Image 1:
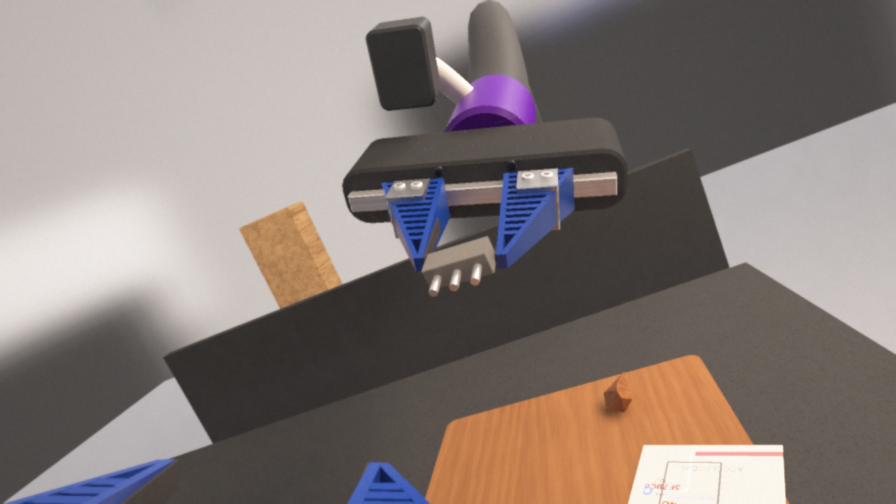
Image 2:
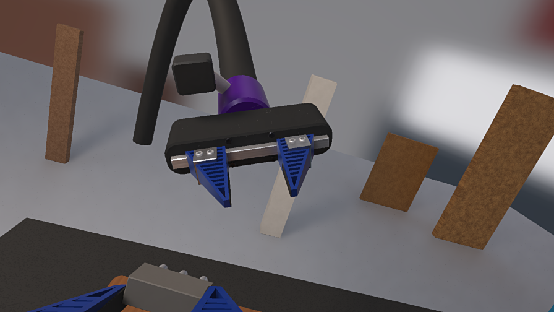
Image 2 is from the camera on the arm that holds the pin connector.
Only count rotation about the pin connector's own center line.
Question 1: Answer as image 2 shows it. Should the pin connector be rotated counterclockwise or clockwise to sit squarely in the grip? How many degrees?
16° counterclockwise

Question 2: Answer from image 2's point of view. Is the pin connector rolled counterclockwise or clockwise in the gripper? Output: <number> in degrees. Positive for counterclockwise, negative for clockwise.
-16

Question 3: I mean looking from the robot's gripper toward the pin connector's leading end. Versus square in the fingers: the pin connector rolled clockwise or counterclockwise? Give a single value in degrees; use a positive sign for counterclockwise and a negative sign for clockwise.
-16
